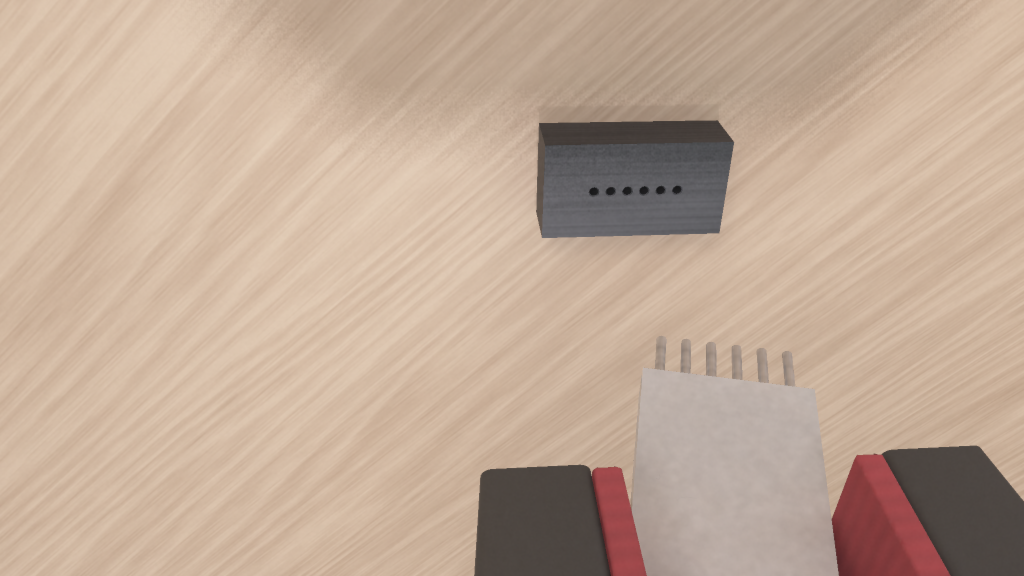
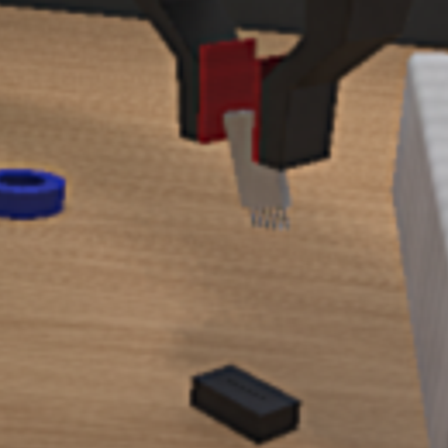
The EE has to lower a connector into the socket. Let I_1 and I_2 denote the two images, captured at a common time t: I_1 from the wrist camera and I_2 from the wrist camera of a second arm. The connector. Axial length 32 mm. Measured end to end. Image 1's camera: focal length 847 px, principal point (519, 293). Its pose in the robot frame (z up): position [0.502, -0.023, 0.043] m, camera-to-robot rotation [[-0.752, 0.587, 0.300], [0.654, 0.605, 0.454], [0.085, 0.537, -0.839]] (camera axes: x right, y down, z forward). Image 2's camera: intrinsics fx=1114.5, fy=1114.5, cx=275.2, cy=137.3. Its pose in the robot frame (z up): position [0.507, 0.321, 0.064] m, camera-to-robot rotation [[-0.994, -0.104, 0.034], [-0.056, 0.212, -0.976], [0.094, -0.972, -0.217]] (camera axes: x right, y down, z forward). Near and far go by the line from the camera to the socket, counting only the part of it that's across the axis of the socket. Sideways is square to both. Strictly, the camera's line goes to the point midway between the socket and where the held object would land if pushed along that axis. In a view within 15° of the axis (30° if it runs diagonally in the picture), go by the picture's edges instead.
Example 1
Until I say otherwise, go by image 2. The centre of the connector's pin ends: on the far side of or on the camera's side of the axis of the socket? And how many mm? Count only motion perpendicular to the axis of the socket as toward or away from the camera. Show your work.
Image 2: tip at (270, 228), socket at (245, 388)
Image 1: tip at (723, 346), socket at (635, 191)
Let g be the gap along the axis, d the offset away from image 2's camera, and s the offset to the right in image 2
s ≈ 2.6 mm
In image 2 it looks 42.4 mm out along the axis: 0.9 g + 0.43 d = 42.4
In image 1 it looks 18.3 mm out along the axis: 0.48 g - 0.84 d - 0.26 s = 18.3
Solving: g = 45.5 mm, d = 3.4 mm
Answer: 3.4 mm to the far side

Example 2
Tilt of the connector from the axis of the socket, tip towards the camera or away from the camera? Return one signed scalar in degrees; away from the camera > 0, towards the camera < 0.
-3

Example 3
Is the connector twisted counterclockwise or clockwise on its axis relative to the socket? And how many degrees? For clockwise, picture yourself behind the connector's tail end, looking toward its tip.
0°

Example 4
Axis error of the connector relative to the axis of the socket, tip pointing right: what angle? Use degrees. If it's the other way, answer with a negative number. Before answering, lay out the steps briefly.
Tip at (270, 228)
30 mm back along its center line: (249, 119)
If it were straight, that would be at (281, 119)
The difference has a component of 32.1 px left
At about 3.8 px/mm, that's 32.1 / 3.8 = 8.4 mm
Its tail end leans asin(8.4 / 30) = 16° that way, so its tip points right
Answer: 16

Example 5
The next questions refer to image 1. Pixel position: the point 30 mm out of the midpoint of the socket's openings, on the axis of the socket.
(685, 299)

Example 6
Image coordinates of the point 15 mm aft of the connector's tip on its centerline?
(726, 463)

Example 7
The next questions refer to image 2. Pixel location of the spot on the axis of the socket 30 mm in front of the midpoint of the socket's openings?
(255, 285)

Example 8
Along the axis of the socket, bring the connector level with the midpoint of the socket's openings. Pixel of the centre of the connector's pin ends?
(255, 384)

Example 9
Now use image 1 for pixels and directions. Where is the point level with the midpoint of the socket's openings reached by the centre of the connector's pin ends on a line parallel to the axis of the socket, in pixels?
(635, 165)
